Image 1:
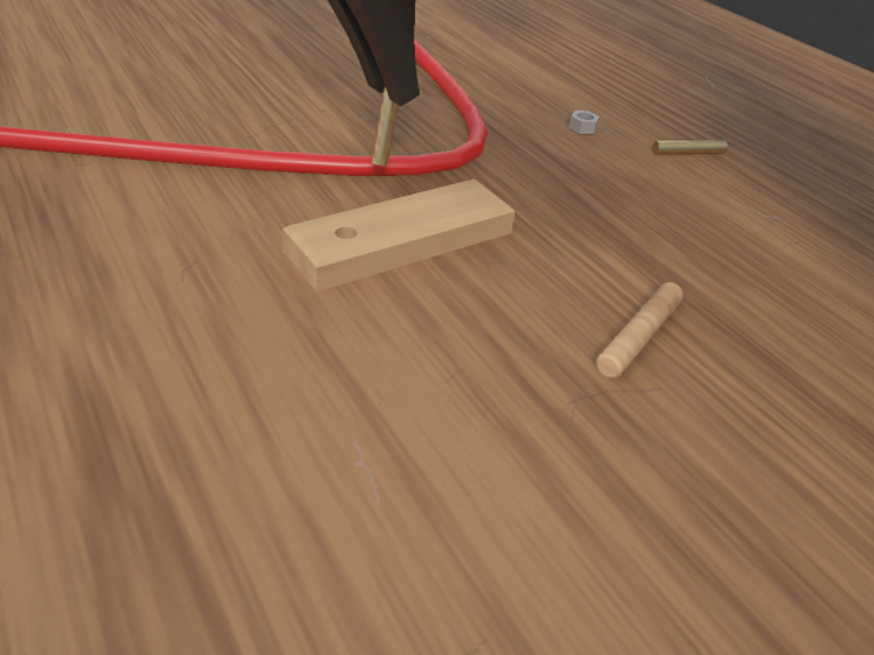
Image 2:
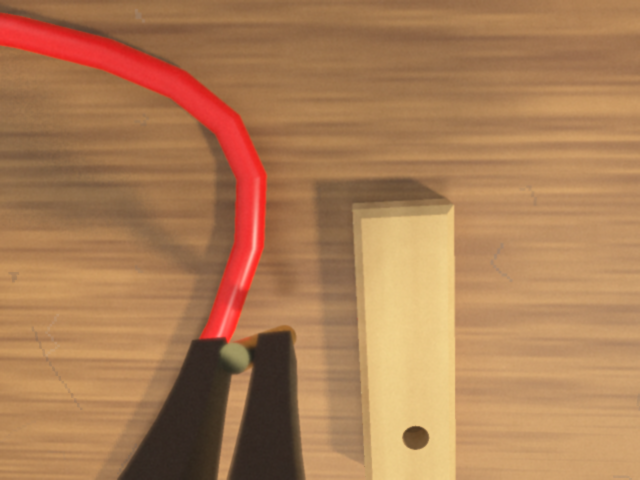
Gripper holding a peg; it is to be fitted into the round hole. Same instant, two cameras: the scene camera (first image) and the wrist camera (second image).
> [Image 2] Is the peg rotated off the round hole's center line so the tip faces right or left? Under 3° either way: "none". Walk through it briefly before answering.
Tip at (284, 337)
20 mm back along its center line: (250, 351)
If it were straight, that would be at (272, 383)
The difference has a component of 21.7 px left
At about 5.74 px/mm, that's 21.7 / 5.74 = 3.8 mm
Its back end leans asin(3.8 / 20) = 11° that way, so its tip points right
So: right

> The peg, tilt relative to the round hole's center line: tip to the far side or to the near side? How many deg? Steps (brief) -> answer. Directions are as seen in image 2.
Tip at (284, 337)
20 mm back along its center line: (250, 351)
If it were straight, that would be at (272, 383)
The difference has a component of 28.6 px to the near side
At about 5.34 px/mm, that's 28.6 / 5.34 = 5.4 mm
Its back end leans asin(5.4 / 20) = 16° that way, so its tip points to the far side
So: 16° to the far side

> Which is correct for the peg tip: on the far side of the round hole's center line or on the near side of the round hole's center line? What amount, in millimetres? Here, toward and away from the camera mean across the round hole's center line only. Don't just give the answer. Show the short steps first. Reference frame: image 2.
Image 2: tip at (284, 337), round hole at (415, 437)
Image 1: tip at (379, 163), round hole at (346, 232)
Let g be the gap along the axis, d the offset away from image 2's camera, and s the offset to the right in image 2
s ≈ -27.4 mm
In image 2 it looks -23.6 mm out along the axis: 0.54 g + 0.82 d + 0.16 s = -23.6
In image 1 it looks 21.1 mm out along the axis: 0.84 g - 0.25 d - 0.48 s = 21.1
Solving: g = 2.1 mm, d = -24.8 mm
So: 24.8 mm to the near side
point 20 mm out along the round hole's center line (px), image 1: (347, 165)
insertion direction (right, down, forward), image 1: [-0.09, 0.77, 0.63]
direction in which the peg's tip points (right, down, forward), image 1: [-0.21, 0.91, 0.36]
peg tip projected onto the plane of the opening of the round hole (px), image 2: (285, 333)
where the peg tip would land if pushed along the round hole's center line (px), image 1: (378, 169)

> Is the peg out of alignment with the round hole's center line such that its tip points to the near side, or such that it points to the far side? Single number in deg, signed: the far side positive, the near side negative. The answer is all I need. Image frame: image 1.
-17

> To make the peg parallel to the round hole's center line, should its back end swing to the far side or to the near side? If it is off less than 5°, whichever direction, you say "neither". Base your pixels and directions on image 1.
near side

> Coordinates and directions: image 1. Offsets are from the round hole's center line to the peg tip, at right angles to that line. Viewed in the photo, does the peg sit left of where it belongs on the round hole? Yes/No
No

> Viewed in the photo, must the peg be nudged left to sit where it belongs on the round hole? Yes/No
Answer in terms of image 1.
Yes
